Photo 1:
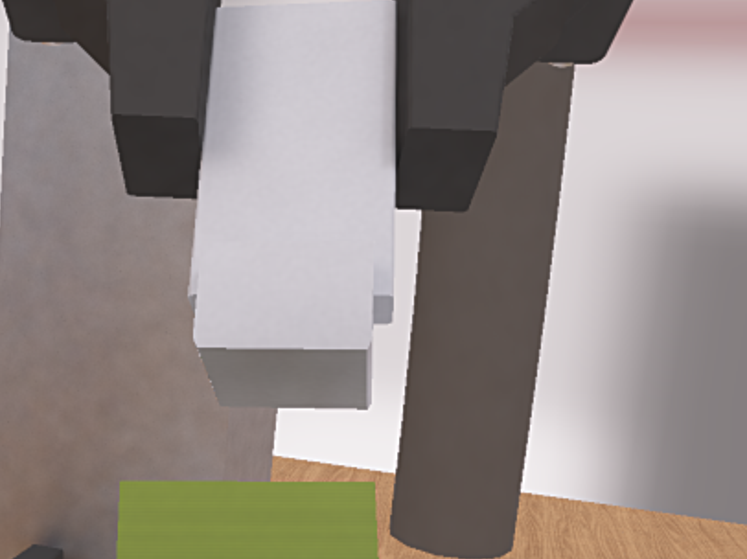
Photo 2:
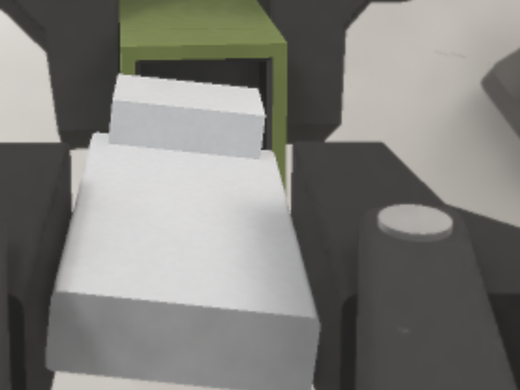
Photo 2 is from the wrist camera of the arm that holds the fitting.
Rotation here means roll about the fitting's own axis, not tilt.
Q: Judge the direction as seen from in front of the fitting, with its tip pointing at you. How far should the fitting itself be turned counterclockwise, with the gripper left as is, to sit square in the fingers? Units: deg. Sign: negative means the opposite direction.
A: -6
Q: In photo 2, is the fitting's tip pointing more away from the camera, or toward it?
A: away
